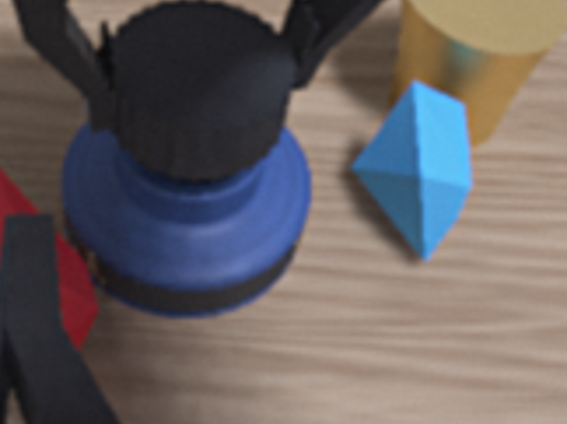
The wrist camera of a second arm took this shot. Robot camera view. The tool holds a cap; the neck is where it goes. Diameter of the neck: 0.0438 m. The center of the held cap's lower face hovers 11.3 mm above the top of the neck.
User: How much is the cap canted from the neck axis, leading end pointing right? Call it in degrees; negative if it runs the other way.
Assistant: -1
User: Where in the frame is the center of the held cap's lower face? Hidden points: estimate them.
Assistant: [195, 108]
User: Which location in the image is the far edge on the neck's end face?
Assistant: [196, 82]
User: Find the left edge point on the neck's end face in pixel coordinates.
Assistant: [117, 128]
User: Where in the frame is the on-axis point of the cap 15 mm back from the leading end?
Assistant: [199, 69]
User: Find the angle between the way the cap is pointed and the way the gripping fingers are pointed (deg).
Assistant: 11 degrees
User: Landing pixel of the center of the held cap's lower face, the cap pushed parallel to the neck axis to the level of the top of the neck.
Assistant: [192, 135]
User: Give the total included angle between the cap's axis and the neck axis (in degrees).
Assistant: 2 degrees
